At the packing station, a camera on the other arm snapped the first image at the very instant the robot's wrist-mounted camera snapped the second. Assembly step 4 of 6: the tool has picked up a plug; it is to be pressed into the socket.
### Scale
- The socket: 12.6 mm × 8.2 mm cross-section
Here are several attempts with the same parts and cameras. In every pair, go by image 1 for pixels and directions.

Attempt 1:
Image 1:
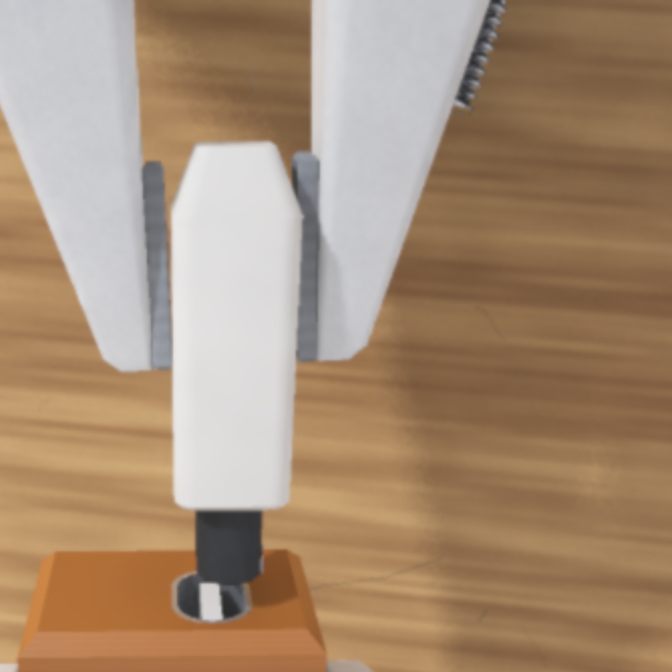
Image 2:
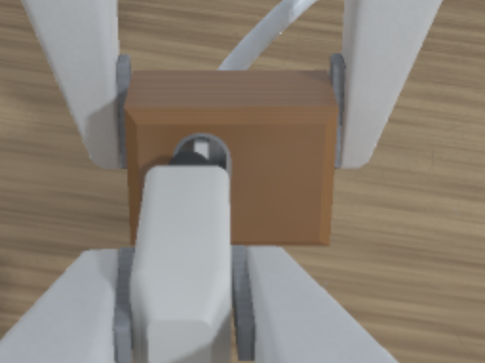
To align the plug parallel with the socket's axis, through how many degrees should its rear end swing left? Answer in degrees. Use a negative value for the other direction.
0
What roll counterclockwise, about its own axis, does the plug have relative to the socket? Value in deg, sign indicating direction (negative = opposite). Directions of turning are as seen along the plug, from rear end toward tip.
0
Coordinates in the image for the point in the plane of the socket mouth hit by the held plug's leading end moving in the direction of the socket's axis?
(227, 594)

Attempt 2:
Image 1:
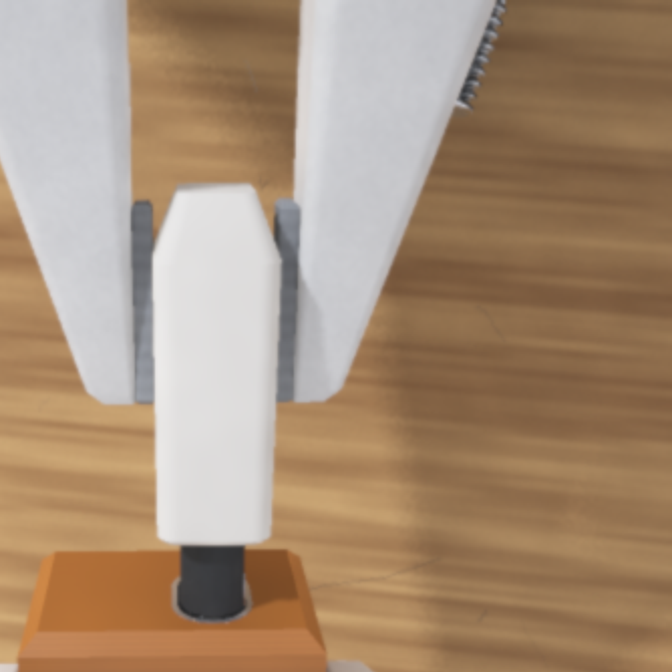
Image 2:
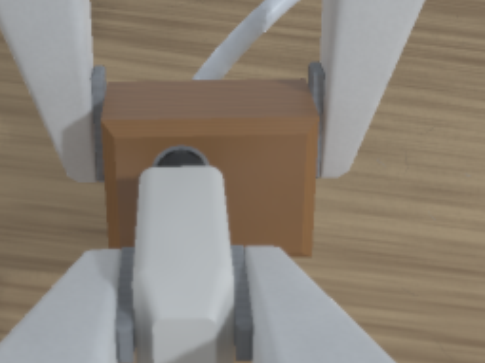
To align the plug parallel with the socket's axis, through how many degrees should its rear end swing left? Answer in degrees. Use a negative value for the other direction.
0
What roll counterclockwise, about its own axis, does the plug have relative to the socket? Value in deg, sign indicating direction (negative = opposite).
0
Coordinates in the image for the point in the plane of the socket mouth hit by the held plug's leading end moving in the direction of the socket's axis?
(211, 595)
